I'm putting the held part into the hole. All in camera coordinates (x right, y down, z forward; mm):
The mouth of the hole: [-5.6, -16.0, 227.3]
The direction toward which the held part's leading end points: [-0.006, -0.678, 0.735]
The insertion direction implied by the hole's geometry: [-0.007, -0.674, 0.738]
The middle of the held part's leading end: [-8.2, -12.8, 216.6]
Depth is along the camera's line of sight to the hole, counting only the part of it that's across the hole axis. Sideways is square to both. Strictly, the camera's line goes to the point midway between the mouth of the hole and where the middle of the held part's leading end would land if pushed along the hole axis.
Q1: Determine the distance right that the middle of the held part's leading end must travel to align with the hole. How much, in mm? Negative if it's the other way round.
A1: 2.9
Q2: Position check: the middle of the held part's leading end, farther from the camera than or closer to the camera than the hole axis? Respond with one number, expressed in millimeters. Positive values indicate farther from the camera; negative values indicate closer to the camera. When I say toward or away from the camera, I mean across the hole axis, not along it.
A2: -4.7
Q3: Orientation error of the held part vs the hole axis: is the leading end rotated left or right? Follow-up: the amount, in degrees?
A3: 0.0 degrees
